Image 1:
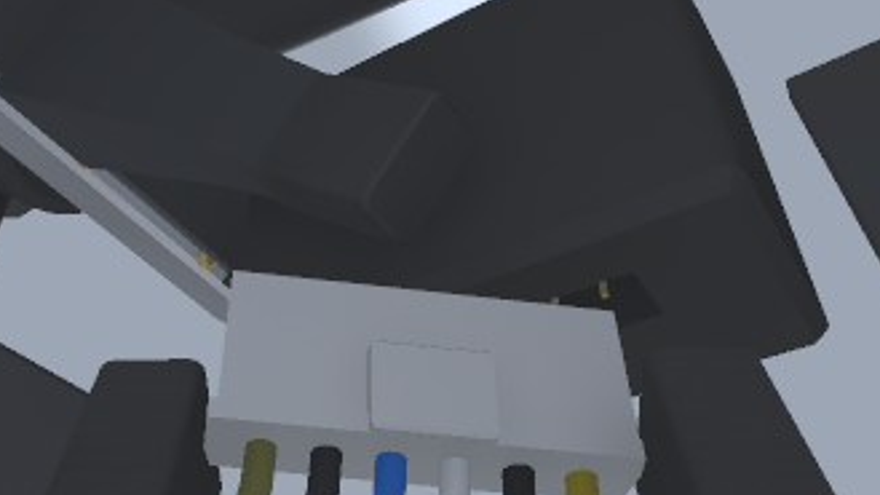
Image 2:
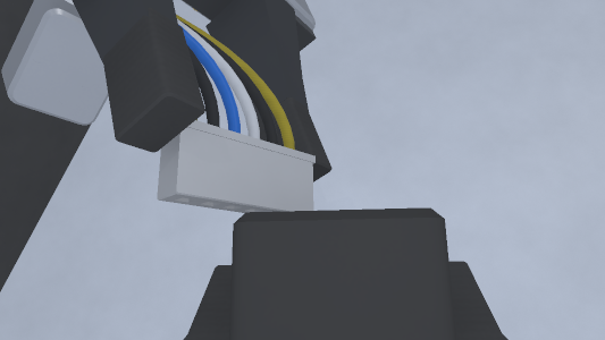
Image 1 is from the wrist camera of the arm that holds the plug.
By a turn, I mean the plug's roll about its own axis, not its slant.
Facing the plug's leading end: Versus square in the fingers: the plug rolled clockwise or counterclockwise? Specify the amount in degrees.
counterclockwise, 13°
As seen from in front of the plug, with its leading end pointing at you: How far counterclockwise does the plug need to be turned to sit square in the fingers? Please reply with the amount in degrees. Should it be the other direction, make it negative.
-13
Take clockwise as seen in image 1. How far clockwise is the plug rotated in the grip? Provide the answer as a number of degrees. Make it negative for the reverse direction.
13
